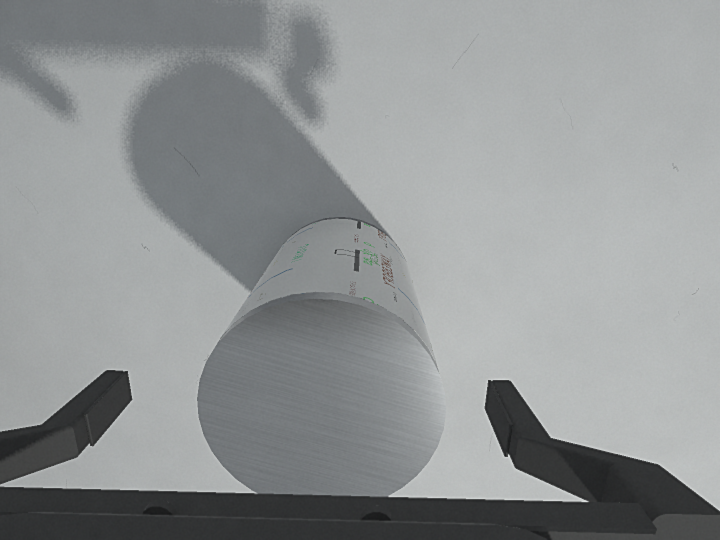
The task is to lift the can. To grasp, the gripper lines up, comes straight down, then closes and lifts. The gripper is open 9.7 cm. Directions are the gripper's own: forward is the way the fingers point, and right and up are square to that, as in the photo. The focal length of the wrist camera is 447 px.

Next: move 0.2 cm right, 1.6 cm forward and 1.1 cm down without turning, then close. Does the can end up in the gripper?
Yes.
